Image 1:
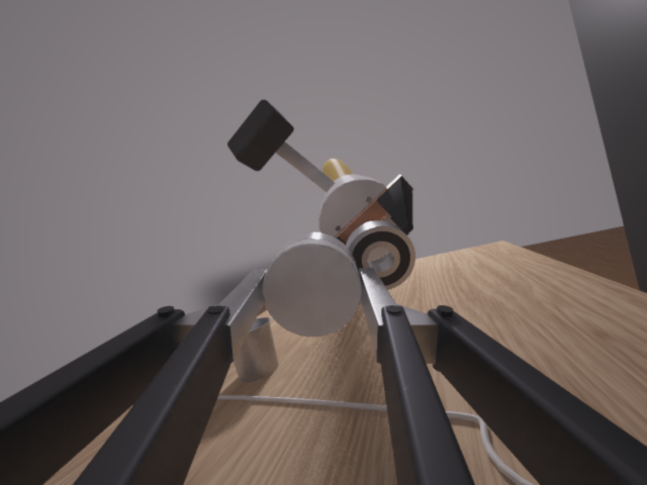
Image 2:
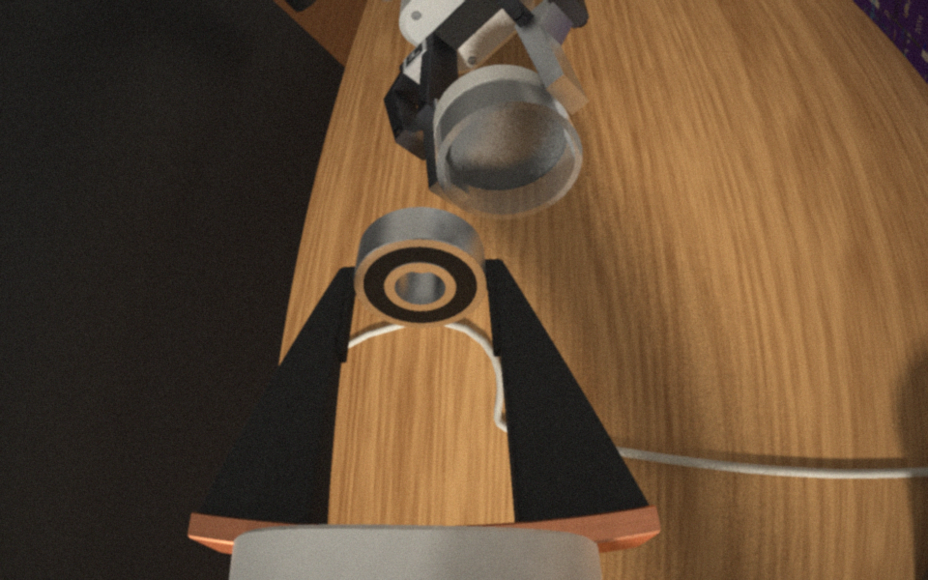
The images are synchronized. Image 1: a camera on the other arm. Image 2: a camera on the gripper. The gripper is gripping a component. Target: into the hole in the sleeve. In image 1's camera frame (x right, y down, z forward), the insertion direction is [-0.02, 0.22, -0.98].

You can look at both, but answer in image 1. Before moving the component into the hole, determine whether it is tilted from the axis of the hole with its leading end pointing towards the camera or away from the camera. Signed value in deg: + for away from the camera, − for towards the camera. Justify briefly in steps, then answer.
Leading end at [380, 259]
10 mm back along its center line: [377, 253]
If it were straight, that would be at [377, 254]
The difference has a component of 1.2 px towards the camera
At about 1.68 px/mm, that's 1.2 / 1.68 = 0.7 mm
Its tail end leans asin(0.7 / 10) = 4° that way, so its leading end points away from the camera
Answer: 4
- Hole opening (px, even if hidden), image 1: [314, 273]
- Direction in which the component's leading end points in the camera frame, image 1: [-0.01, 0.29, -0.96]
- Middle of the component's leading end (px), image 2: [421, 256]
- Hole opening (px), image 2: [510, 166]
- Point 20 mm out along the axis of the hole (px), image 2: [523, 212]
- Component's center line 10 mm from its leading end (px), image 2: [420, 281]
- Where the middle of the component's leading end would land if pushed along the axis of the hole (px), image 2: [420, 227]
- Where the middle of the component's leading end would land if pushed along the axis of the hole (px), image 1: [385, 266]
